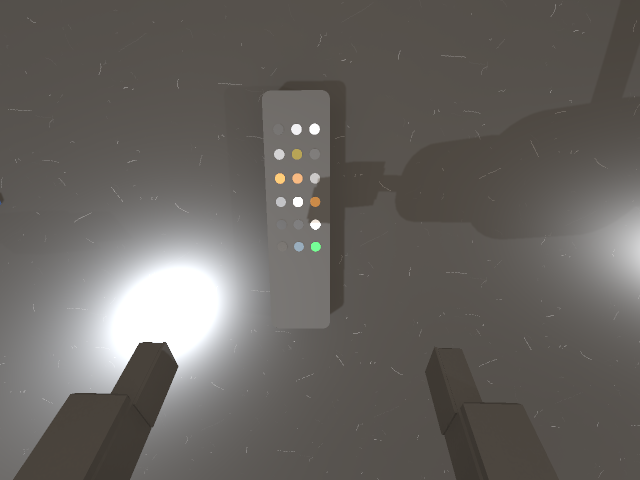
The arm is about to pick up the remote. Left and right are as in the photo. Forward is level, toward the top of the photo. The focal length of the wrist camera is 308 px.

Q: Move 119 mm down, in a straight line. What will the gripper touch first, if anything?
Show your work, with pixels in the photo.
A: Path of the gripper's tip: [300, 356] to [312, 270]
Height above the table: 118 mm to -1 mm
After 114 mm, a finger hits the table at [381, 281].
Answer: The table

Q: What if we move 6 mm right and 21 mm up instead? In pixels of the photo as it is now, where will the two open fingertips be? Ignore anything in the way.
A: [160, 388] and [466, 395]

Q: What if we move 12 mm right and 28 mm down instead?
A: [223, 323] and [435, 327]

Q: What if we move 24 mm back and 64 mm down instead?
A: [225, 330] and [393, 333]

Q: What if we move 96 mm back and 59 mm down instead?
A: [229, 432] and [389, 436]
